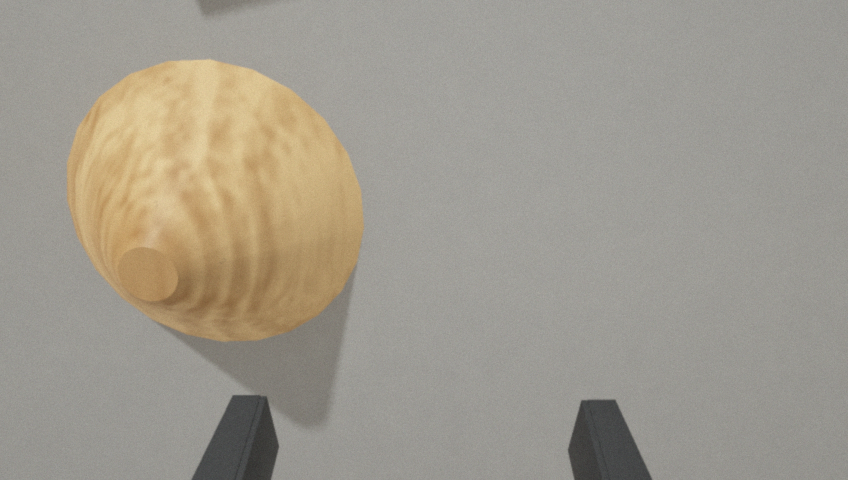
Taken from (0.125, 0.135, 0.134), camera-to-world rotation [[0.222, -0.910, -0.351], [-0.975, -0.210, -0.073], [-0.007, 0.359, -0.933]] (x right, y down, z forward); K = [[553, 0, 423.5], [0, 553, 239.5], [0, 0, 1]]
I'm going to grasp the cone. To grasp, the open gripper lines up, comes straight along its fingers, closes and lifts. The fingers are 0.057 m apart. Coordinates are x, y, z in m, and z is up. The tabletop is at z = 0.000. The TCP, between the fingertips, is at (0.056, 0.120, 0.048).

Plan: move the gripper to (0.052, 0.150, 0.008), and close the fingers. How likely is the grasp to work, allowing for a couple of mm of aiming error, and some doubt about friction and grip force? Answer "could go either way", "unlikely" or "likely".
unlikely

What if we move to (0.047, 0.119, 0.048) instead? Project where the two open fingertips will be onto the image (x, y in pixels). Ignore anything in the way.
(273, 459) and (564, 463)

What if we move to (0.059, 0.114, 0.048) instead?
(309, 417) and (610, 420)
